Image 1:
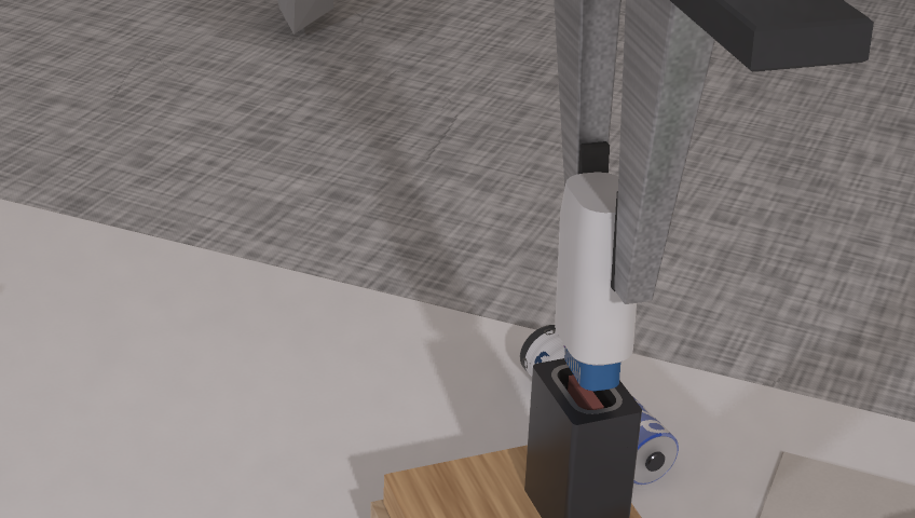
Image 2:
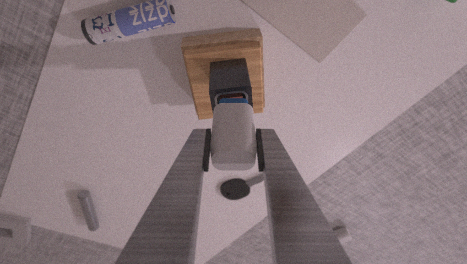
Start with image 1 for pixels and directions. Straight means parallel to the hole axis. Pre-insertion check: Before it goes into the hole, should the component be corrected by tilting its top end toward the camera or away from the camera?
Its top end should be tilted 2.6° toward the camera.
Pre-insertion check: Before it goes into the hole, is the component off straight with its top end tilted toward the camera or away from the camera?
Its top end is tilted 2.6° away from the camera.
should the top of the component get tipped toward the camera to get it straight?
yes
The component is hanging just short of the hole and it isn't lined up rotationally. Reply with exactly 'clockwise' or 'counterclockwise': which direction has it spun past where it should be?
clockwise
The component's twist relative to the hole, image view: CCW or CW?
CW
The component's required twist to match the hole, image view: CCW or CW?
CCW
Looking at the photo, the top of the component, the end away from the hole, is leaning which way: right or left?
left
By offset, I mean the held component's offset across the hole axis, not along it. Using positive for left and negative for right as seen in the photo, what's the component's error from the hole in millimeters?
-1 mm
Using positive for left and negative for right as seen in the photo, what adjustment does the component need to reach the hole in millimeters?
+1 mm
